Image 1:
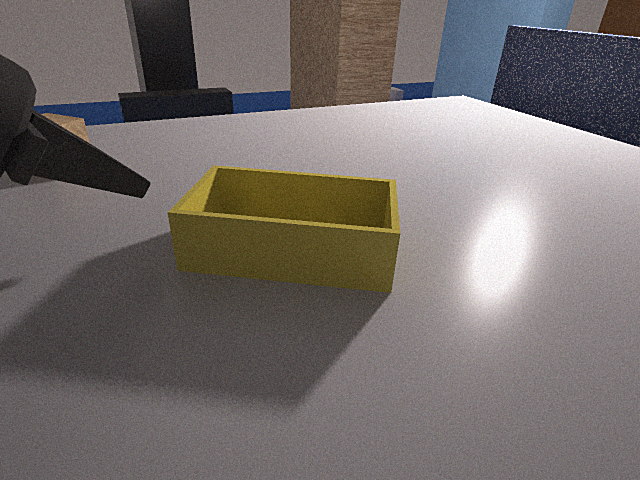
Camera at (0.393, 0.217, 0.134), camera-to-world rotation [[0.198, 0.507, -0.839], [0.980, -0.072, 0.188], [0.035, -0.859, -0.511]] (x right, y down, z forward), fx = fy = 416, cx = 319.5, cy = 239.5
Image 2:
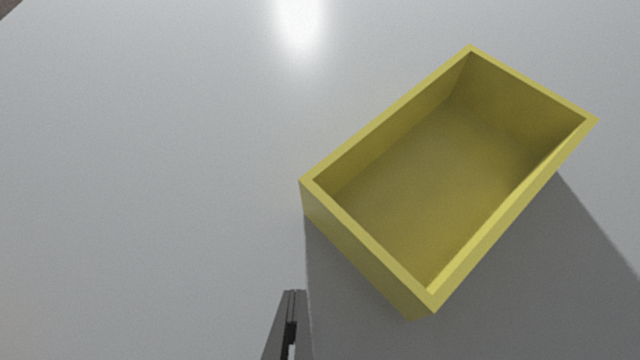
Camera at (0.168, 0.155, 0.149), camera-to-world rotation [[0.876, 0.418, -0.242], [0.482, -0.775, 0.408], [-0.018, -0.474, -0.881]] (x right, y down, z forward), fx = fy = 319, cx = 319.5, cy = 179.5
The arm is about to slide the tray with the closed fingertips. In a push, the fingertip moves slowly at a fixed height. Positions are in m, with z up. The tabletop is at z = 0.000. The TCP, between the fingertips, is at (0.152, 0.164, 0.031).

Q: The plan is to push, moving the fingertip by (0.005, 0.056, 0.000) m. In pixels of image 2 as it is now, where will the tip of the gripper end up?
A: (376, 180)

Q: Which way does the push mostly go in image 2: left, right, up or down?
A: up

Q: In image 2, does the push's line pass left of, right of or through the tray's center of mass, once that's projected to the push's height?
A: Left of it

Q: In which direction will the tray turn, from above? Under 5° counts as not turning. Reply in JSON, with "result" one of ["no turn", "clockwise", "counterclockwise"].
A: {"result": "clockwise"}

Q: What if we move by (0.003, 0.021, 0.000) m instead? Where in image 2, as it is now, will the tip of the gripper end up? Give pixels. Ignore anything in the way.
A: (331, 251)

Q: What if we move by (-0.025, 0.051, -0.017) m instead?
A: (308, 180)
